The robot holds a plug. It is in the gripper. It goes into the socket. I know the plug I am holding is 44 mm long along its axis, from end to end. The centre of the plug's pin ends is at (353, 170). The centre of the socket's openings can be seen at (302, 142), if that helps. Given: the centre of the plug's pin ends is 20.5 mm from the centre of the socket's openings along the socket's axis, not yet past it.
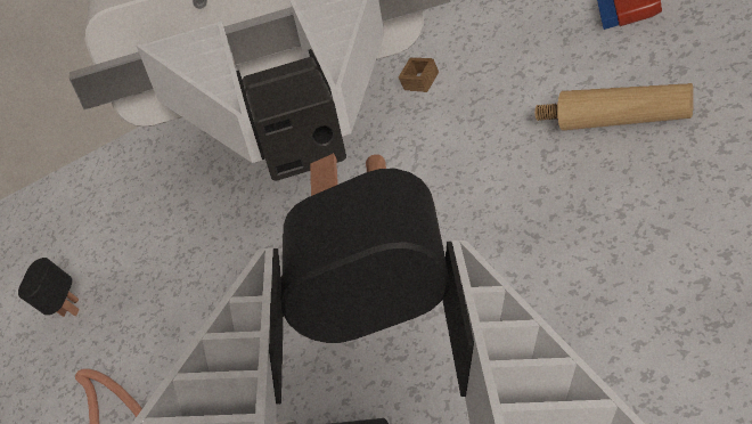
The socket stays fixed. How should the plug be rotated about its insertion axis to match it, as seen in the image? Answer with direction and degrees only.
clockwise 16 degrees
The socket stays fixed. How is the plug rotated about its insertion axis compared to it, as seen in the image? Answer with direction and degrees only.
counterclockwise 16 degrees
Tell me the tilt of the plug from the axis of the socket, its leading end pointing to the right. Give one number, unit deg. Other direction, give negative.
11
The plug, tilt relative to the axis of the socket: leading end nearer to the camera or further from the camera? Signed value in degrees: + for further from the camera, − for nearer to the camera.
-1
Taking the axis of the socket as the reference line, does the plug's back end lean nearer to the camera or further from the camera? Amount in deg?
1 degree further
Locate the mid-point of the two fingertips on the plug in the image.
(362, 272)
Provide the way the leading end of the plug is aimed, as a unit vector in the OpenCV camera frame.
[-0.02, -0.69, 0.72]
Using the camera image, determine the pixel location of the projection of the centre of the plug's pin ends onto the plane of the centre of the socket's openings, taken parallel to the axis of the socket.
(335, 131)
